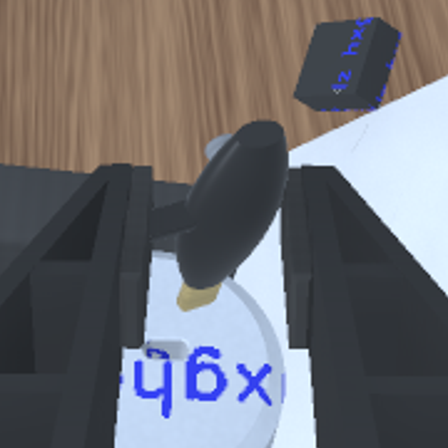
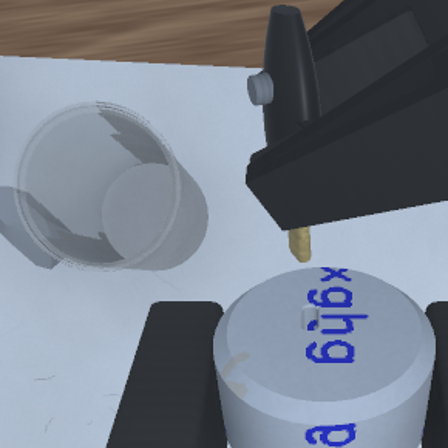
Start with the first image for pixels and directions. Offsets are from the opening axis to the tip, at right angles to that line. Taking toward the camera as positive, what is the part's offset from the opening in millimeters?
-1.3 mm
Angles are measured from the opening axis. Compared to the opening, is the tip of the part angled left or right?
Left.
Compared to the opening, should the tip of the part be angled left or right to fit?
Right.
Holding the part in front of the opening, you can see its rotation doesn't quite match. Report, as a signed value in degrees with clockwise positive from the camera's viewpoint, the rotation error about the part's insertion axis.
-25.4 degrees
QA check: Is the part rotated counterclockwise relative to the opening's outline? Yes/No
Yes
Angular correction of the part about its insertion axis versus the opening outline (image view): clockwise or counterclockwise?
clockwise
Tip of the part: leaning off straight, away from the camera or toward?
Toward
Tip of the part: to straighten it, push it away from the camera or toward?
Away
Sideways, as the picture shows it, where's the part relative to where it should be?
Too far right
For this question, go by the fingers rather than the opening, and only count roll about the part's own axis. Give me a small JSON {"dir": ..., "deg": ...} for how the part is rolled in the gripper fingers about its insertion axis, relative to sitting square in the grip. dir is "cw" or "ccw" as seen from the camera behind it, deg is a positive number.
{"dir": "ccw", "deg": 25.7}
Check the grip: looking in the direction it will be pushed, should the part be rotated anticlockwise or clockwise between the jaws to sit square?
It should be rotated clockwise between the jaws.
